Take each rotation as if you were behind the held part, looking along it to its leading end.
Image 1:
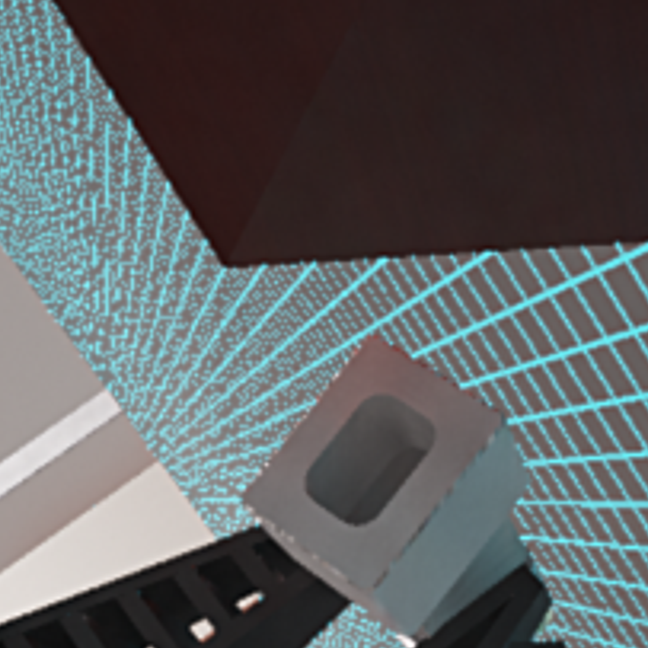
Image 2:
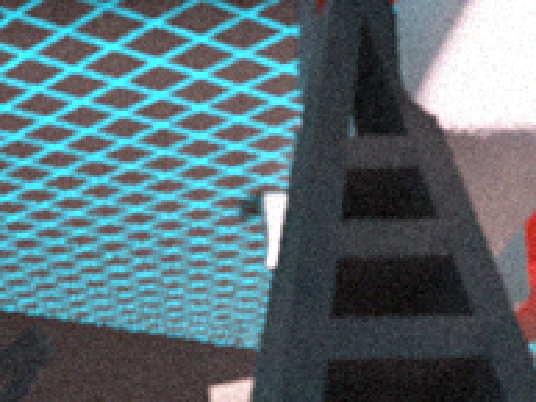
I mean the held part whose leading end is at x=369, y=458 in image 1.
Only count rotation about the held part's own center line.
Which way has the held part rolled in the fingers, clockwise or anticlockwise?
clockwise
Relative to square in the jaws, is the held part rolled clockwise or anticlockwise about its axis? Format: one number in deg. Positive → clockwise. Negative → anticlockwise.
+13
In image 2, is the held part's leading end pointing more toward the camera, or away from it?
away
